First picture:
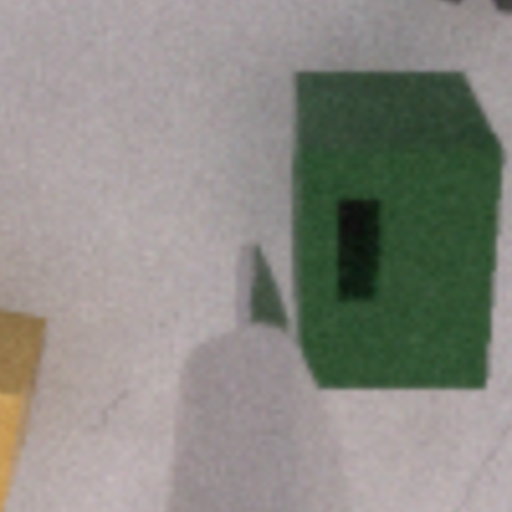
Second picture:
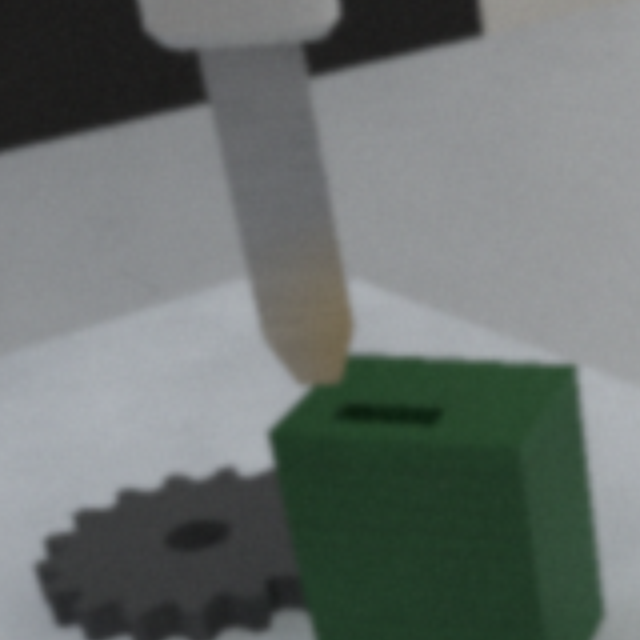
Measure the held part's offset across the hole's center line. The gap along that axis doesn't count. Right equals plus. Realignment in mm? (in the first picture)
14 mm
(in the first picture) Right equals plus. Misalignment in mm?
-14 mm
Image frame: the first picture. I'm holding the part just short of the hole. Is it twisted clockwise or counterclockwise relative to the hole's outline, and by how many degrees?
Counterclockwise, 24 degrees.
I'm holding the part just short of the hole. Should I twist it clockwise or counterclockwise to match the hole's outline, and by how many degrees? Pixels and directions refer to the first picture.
Clockwise, 24 degrees.
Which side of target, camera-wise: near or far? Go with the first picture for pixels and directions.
Near.
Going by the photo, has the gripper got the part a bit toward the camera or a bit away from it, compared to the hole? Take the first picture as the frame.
A bit toward the camera, 4 mm.
